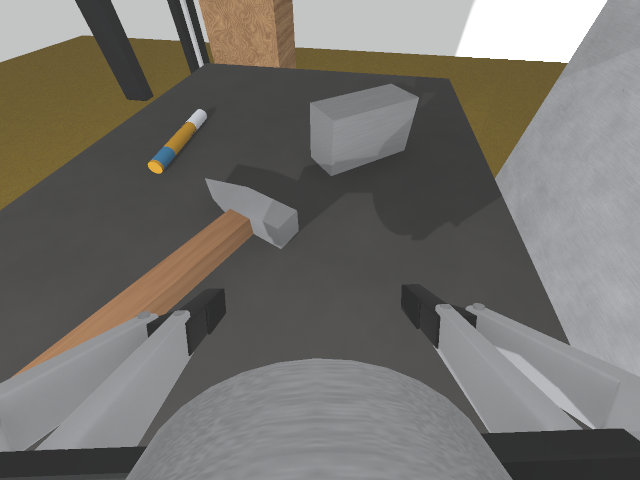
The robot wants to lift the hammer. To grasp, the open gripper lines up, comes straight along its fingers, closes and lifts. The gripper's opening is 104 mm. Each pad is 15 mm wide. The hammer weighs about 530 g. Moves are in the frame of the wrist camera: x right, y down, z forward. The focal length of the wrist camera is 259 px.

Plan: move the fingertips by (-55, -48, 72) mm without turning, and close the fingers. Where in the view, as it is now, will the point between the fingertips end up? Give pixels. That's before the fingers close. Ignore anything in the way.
(252, 225)

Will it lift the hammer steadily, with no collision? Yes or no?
No

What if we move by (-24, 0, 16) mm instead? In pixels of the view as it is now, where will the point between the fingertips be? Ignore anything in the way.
(277, 293)

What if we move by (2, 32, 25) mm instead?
(317, 336)

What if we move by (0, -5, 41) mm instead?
(315, 279)

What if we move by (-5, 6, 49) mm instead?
(309, 292)
